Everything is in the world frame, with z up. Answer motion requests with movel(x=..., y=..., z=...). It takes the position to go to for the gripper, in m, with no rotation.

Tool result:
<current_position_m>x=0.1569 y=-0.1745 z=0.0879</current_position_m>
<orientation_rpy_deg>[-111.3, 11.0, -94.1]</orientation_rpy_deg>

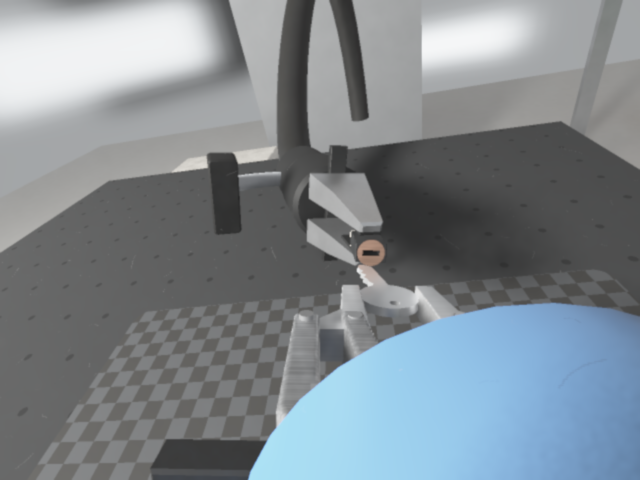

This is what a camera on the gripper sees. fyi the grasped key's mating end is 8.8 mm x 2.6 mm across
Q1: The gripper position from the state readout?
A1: x=0.1569 y=-0.1745 z=0.0879
